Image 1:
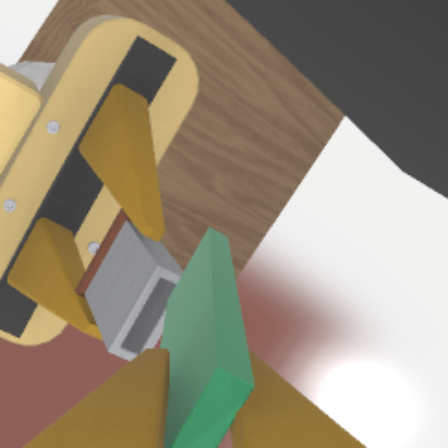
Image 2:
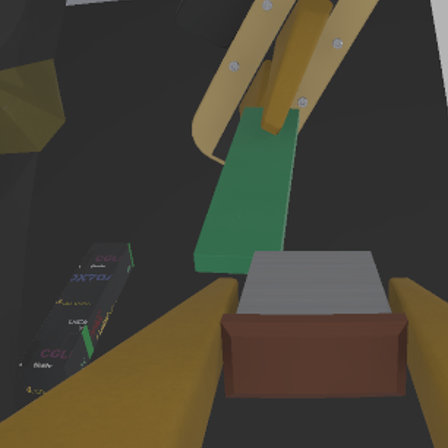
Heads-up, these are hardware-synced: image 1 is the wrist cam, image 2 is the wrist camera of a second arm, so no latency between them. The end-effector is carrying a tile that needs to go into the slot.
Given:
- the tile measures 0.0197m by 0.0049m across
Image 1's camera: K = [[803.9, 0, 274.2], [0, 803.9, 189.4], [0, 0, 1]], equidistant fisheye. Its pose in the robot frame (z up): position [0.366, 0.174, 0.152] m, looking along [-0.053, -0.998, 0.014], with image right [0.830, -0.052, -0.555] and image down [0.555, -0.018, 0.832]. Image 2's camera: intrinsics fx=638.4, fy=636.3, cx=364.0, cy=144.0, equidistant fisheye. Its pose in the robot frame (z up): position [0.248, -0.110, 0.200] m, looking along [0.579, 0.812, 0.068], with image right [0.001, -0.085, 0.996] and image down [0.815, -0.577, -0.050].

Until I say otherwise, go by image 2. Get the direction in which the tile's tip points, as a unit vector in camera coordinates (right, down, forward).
[0.04, 0.41, -0.91]
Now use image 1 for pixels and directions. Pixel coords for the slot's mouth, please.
x=149, y=317
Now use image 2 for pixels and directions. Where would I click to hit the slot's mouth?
x=312, y=273
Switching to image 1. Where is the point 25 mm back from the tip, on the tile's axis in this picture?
x=196, y=296
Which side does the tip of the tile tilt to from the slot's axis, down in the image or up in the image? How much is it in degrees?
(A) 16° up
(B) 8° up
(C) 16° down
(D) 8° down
D
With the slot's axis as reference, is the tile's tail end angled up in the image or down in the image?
Up
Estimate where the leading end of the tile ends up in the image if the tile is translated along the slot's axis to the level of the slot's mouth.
x=188, y=257
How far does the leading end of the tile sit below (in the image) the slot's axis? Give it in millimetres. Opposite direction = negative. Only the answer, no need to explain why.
-14.1
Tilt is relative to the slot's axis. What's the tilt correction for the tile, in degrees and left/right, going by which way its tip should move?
16° left
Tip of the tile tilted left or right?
Right
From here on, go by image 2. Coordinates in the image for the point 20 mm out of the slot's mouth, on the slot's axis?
x=312, y=248
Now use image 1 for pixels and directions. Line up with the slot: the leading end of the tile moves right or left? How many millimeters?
Left, 10.2 mm
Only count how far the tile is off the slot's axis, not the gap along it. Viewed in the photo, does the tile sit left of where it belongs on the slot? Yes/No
No
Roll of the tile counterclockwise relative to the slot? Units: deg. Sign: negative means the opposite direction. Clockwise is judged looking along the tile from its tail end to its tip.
+1
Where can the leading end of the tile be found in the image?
x=197, y=268
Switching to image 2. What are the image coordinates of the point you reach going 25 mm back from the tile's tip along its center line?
x=248, y=210
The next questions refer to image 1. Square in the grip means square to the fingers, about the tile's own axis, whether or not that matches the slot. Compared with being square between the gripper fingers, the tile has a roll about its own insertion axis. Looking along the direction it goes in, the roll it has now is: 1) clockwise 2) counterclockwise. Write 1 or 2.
1
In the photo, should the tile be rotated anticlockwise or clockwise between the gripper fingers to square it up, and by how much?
It should be rotated 28° anticlockwise between the fingers.
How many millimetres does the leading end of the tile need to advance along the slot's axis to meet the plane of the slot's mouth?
7.9 mm
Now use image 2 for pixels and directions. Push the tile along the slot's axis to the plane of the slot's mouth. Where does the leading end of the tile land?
x=232, y=276
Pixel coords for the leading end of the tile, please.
x=236, y=265
